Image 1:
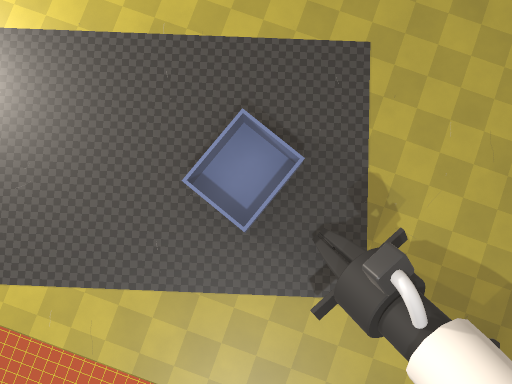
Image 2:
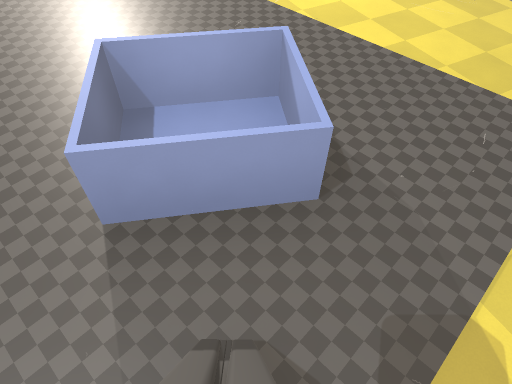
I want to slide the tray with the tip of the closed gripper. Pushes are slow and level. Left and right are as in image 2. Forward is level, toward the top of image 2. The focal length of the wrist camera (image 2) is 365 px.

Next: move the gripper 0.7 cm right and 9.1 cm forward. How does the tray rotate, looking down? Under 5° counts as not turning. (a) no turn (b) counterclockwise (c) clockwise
b
